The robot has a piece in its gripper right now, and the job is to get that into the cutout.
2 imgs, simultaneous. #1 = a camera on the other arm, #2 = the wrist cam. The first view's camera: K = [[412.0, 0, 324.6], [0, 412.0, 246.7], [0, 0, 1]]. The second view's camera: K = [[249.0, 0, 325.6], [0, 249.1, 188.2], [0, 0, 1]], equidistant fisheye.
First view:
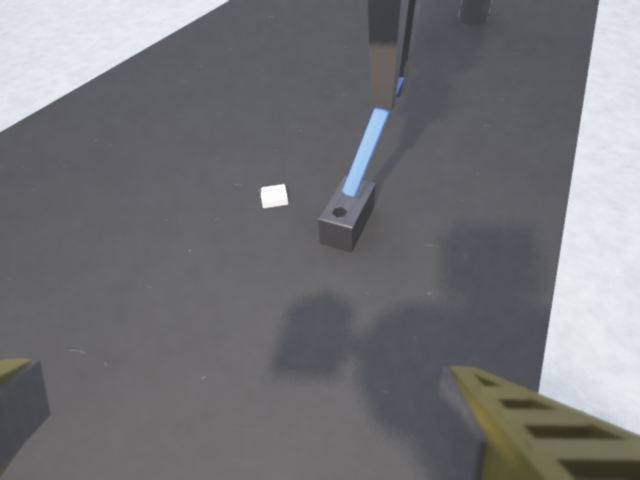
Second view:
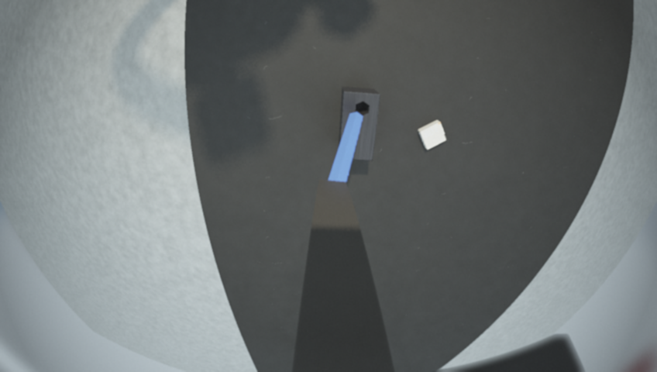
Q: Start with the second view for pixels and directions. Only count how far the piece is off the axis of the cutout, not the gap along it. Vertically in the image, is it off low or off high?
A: Low

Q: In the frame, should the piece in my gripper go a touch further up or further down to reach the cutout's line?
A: up

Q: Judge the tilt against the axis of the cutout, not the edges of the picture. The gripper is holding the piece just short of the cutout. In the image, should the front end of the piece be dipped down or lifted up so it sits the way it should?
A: down

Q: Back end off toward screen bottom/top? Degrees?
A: Toward screen bottom, 21°

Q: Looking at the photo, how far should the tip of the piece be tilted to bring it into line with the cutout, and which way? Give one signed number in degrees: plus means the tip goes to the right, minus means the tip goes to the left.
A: -14°

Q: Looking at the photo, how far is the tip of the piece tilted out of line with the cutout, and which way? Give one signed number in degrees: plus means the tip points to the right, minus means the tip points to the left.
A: 14°

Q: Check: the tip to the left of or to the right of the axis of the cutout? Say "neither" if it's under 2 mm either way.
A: left

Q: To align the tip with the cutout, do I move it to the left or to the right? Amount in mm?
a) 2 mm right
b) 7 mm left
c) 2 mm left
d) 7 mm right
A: d

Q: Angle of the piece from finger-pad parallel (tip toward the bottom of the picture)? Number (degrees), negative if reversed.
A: -22

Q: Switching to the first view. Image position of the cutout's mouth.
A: (339, 212)

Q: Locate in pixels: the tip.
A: (349, 193)

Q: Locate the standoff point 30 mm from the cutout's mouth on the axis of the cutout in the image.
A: (339, 183)

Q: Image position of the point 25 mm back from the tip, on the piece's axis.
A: (360, 164)

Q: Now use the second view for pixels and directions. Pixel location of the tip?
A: (356, 117)

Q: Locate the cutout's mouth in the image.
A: (362, 108)

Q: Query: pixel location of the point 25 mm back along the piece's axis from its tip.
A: (349, 139)

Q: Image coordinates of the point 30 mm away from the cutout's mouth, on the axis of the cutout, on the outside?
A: (367, 118)

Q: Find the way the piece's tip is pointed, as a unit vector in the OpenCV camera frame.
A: [0.25, -0.77, 0.58]

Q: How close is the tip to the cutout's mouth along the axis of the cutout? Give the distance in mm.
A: 21 mm

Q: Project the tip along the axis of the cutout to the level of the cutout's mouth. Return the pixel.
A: (353, 111)

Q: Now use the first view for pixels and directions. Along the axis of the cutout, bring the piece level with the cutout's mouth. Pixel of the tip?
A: (348, 212)
